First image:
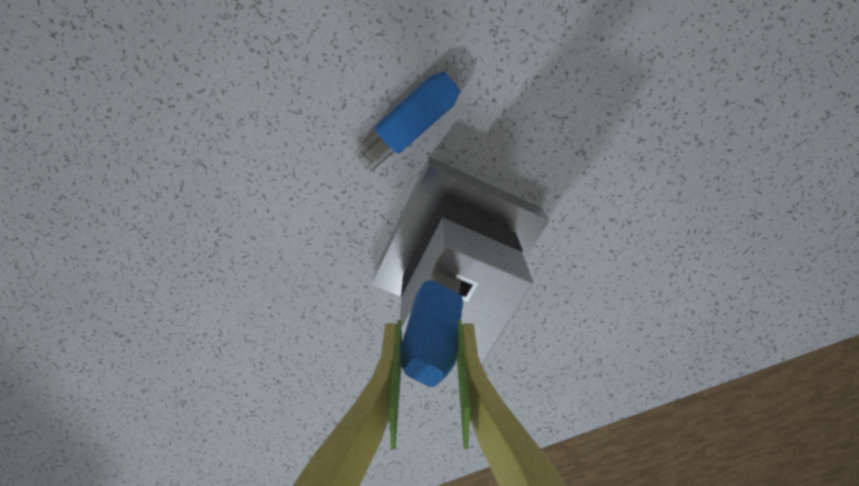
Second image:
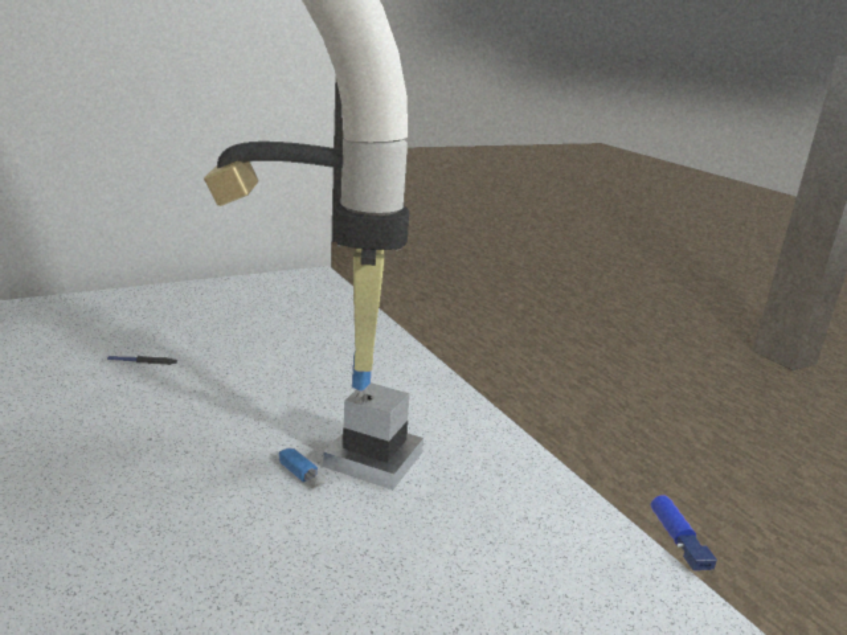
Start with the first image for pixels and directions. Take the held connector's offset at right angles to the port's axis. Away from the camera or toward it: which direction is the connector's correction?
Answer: Away from the camera.

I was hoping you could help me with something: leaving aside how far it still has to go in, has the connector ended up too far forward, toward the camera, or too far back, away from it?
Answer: forward

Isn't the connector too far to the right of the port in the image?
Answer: No

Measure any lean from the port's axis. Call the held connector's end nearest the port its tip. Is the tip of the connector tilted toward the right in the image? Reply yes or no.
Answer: yes
